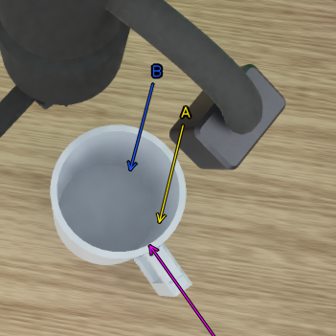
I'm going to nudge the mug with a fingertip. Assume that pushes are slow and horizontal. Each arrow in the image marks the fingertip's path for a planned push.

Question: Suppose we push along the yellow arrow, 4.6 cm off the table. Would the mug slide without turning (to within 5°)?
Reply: No.
